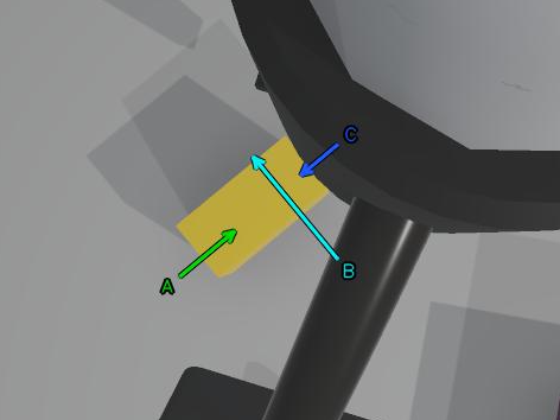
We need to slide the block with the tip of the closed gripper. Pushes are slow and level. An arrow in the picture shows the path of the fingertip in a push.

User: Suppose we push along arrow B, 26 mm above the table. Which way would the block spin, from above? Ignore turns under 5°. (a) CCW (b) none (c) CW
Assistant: a
